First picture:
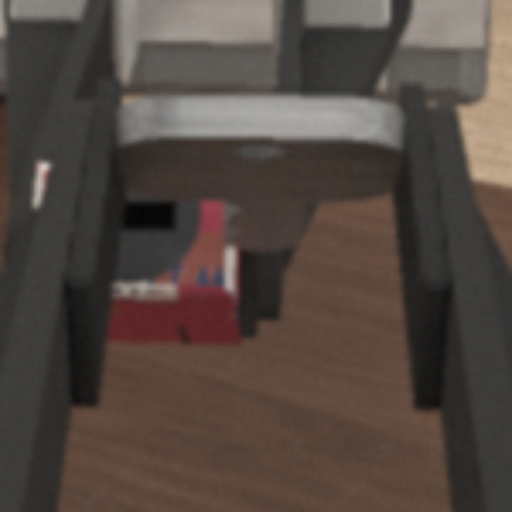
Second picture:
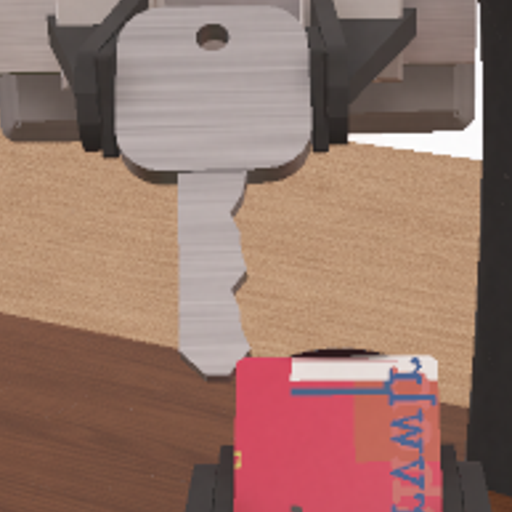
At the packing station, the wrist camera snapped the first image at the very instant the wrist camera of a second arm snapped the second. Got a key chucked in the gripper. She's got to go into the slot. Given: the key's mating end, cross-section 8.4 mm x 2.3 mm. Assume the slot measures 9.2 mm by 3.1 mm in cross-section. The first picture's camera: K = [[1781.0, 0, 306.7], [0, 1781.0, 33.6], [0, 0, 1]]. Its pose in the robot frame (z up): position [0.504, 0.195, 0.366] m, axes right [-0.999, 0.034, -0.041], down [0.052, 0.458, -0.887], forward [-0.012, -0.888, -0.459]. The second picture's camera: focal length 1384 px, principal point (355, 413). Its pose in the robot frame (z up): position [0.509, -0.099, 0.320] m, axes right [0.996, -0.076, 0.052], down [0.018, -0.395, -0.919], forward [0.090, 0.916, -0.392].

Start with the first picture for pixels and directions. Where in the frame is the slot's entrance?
(131, 215)
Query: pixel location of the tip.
(259, 239)
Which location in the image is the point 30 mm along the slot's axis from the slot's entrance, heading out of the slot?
(97, 125)
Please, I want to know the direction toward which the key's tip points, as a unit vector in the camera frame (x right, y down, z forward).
[-0.03, 0.31, 0.95]
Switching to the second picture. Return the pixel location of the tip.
(218, 378)
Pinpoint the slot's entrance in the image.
(339, 372)
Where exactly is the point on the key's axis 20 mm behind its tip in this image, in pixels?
(215, 217)
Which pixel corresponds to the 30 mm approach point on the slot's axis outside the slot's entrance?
(337, 126)
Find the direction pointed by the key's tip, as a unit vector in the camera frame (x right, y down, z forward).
[0.05, 0.93, -0.37]
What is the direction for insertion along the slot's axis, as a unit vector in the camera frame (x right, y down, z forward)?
[0.01, 0.95, -0.32]
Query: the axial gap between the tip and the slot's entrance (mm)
0.3
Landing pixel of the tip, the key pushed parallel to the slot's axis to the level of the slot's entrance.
(218, 380)
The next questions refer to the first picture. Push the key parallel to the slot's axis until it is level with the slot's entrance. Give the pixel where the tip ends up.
(259, 240)
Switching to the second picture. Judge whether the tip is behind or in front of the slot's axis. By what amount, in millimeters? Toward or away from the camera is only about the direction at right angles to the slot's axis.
2.9 mm behind
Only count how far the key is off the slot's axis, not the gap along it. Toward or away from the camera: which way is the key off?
Away from the camera
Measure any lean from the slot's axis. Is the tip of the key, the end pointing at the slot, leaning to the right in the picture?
Yes
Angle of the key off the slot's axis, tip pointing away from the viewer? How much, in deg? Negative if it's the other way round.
-3
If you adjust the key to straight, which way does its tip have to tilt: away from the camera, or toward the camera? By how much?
Away from the camera, 3 degrees
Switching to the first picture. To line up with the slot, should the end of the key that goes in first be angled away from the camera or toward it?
toward
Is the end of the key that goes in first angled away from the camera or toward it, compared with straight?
away
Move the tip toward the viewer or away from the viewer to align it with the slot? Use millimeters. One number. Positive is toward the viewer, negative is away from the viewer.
-6.1
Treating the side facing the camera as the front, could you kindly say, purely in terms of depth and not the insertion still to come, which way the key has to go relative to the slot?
Toward the back
